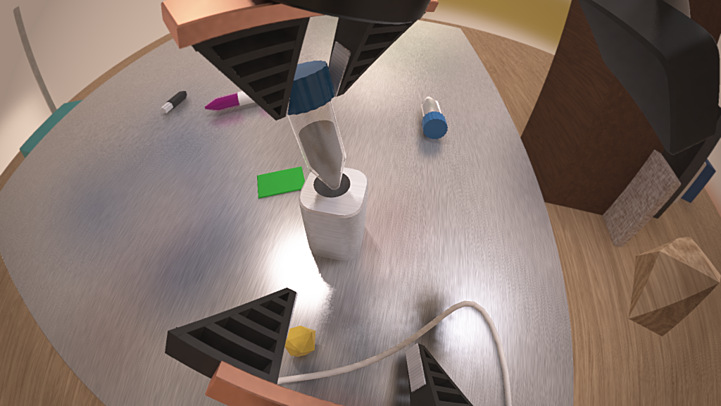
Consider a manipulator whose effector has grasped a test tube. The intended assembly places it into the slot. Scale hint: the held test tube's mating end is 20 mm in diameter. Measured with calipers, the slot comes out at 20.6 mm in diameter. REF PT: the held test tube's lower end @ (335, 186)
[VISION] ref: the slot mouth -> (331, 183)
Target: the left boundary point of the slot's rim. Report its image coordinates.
(313, 184)

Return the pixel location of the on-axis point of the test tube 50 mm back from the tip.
(307, 102)

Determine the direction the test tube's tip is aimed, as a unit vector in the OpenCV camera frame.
[0.19, 0.70, 0.69]

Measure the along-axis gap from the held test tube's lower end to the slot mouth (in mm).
2.3 mm

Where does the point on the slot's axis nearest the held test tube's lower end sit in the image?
(331, 180)

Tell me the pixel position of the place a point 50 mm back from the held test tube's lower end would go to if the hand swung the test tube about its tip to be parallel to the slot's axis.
(332, 104)

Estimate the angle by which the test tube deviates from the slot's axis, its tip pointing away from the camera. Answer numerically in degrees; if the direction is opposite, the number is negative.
-6

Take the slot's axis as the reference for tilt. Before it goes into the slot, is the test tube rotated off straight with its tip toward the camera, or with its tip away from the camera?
It's rotated with its tip toward the camera.

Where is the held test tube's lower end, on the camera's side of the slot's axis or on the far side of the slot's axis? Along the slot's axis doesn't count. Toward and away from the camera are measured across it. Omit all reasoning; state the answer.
camera's side

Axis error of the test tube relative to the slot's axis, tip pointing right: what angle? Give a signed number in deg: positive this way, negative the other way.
+12

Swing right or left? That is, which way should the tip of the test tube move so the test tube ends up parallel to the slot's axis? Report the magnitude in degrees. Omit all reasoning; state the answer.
left, 12°
